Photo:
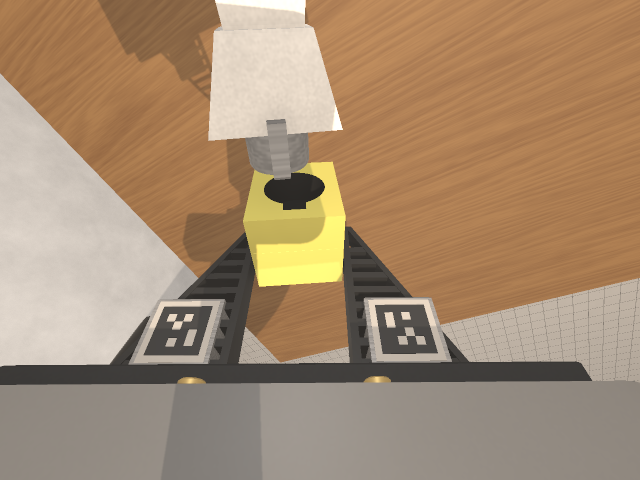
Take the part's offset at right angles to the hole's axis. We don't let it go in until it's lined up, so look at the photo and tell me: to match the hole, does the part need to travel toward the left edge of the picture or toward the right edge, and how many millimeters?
Toward the right edge, 3.1 mm
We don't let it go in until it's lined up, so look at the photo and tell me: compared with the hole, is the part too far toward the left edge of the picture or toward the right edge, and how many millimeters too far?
Toward the left edge, 3.1 mm
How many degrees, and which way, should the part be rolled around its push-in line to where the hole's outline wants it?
6° clockwise.
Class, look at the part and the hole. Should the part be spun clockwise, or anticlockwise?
clockwise
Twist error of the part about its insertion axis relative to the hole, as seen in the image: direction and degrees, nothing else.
counterclockwise 6°
